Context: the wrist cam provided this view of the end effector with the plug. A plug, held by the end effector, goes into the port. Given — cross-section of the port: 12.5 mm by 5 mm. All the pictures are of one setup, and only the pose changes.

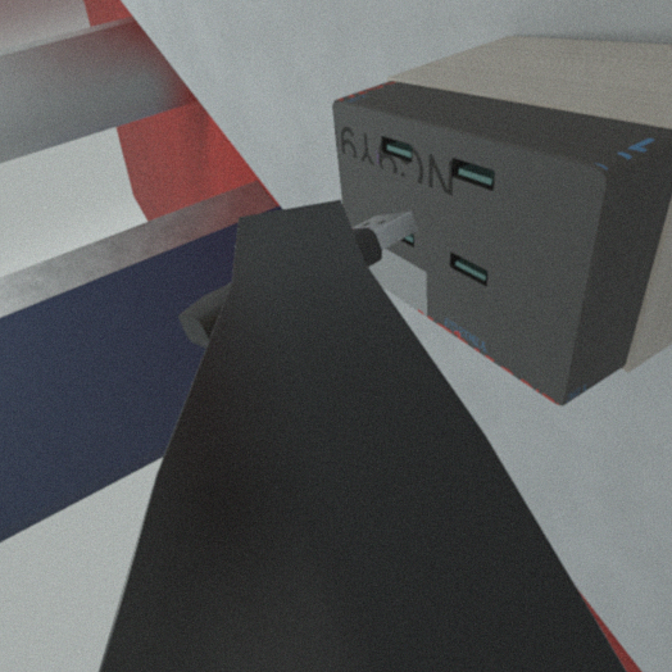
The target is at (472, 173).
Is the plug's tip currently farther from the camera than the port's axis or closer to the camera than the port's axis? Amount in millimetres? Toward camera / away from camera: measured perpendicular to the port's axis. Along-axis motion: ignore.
1.7 mm farther
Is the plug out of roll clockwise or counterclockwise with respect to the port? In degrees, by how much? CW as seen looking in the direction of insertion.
23° counterclockwise
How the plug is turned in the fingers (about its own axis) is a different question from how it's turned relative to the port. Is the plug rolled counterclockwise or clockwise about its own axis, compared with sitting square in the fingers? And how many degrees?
23° counterclockwise
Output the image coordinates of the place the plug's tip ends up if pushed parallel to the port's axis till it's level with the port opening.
(472, 188)

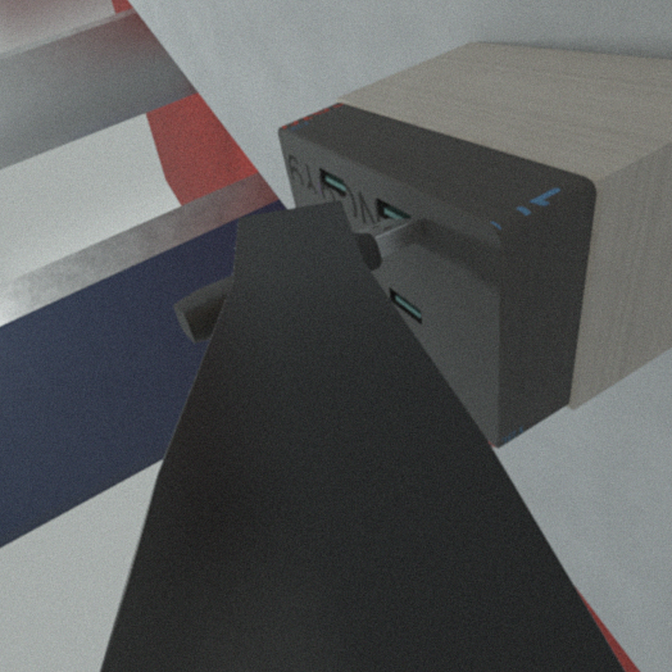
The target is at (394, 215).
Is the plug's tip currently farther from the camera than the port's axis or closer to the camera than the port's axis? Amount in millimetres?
4.1 mm closer
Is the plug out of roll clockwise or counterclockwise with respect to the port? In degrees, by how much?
22° counterclockwise
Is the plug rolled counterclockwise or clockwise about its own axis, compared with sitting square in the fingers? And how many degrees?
22° counterclockwise
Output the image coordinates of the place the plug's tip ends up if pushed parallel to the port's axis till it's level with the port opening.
(410, 226)

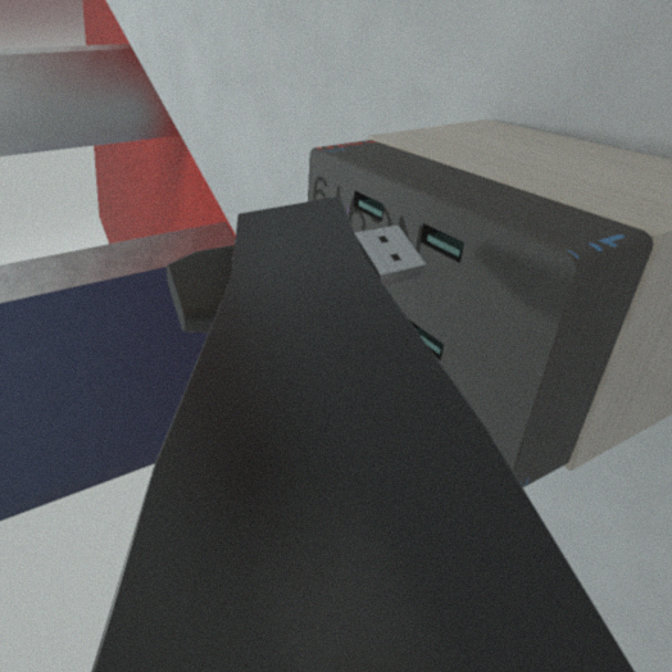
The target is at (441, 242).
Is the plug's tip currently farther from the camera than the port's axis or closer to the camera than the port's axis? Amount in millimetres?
0.1 mm farther
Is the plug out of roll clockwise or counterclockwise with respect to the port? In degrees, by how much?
23° clockwise
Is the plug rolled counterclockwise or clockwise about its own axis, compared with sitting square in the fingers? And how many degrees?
22° clockwise
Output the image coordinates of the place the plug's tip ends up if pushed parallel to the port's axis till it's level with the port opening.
(440, 242)

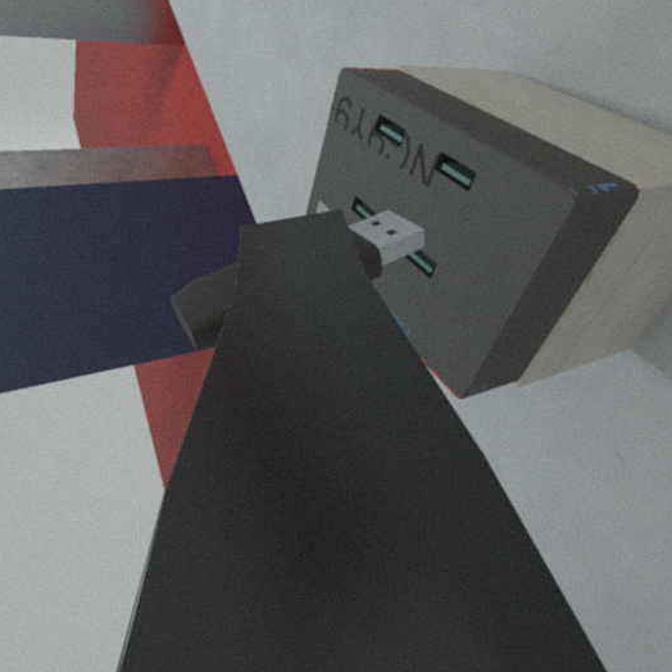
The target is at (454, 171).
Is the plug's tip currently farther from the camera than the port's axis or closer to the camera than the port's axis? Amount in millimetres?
8.1 mm closer
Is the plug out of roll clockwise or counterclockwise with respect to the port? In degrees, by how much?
11° counterclockwise
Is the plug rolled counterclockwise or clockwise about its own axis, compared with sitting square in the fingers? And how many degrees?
0°
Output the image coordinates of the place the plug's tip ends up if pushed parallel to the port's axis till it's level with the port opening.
(484, 217)

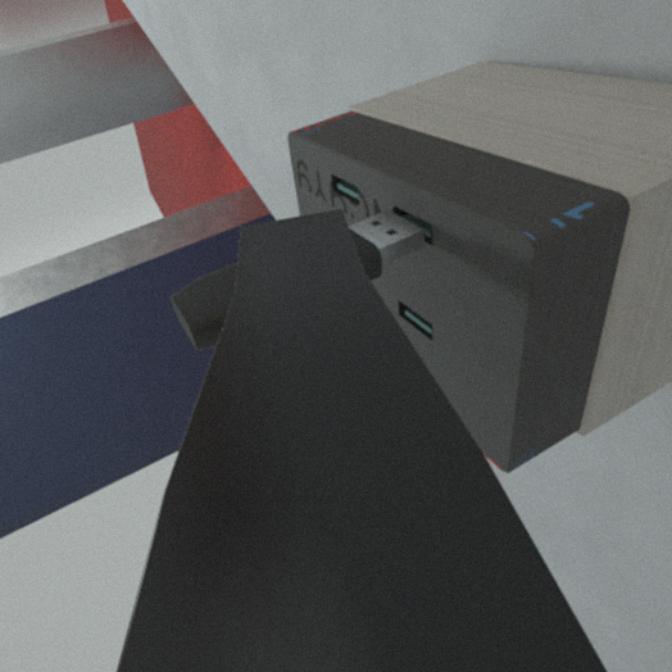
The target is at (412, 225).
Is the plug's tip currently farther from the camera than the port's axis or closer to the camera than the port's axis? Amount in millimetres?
0.0 mm
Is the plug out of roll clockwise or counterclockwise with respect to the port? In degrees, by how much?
0°
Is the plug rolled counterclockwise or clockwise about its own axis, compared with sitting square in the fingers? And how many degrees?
0°
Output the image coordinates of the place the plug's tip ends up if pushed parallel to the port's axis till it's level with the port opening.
(412, 225)

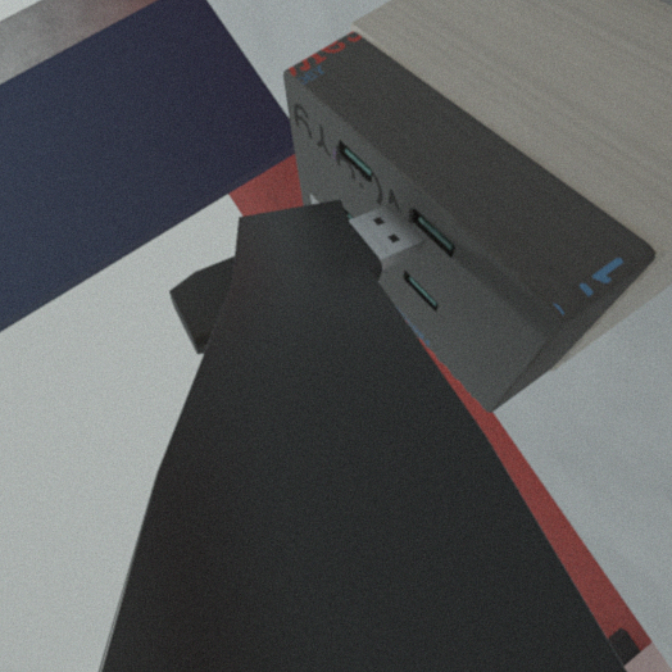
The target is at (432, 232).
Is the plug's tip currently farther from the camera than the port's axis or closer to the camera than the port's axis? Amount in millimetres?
1.9 mm farther
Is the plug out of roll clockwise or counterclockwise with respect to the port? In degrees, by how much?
0°
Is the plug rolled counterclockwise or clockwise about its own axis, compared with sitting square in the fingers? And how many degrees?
23° clockwise
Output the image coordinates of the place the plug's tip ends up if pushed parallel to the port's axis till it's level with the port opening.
(418, 219)

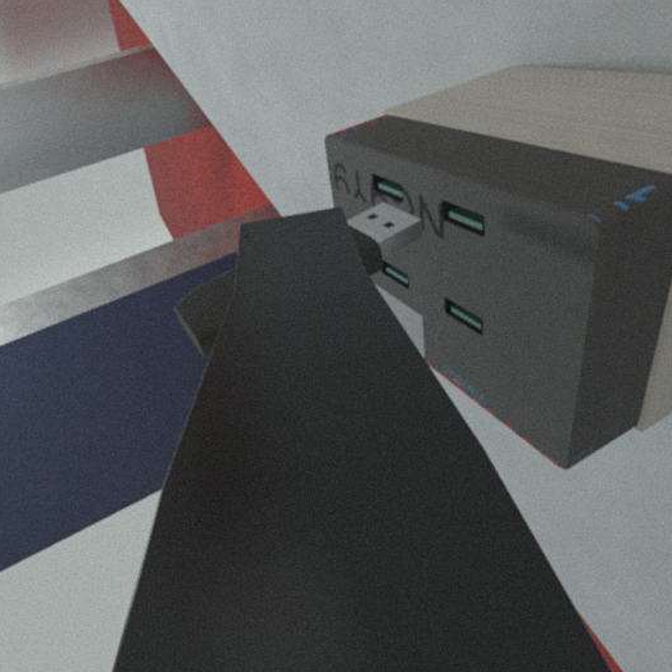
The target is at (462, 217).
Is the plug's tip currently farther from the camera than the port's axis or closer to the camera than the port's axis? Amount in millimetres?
2.4 mm farther
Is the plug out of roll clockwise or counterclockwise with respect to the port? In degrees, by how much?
3° clockwise
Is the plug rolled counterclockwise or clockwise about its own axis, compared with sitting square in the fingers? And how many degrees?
0°
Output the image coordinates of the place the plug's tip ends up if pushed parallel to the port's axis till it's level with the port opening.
(446, 200)

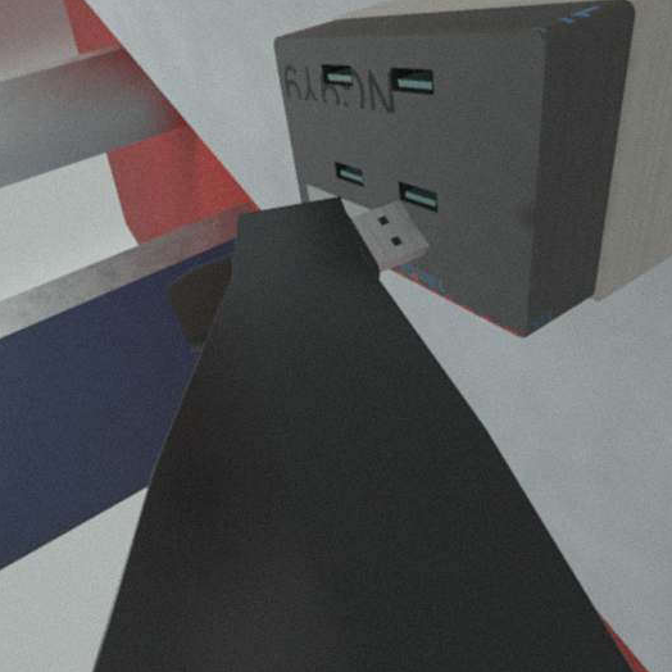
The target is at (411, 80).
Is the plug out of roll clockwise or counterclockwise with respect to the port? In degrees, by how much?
34° clockwise
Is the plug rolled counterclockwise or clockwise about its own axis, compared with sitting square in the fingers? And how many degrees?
31° clockwise
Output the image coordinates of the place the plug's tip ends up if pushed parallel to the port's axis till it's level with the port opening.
(455, 206)
